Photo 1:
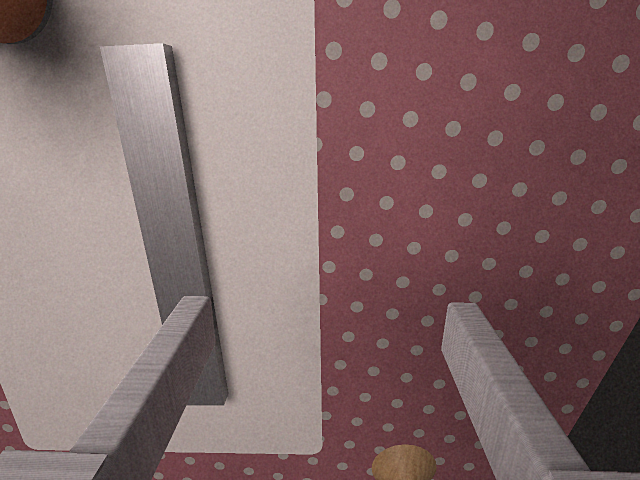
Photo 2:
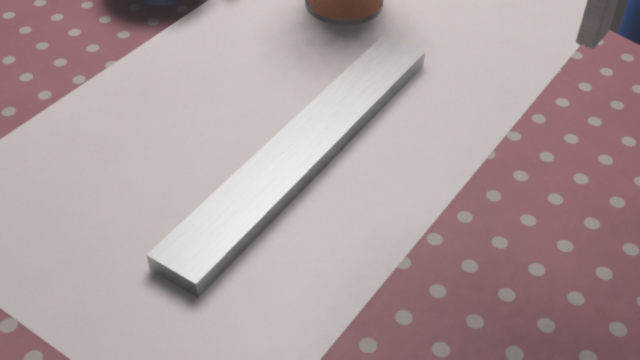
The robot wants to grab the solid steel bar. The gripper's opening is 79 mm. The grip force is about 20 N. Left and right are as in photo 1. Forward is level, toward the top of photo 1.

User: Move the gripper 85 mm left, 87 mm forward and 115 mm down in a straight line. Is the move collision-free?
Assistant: Yes.
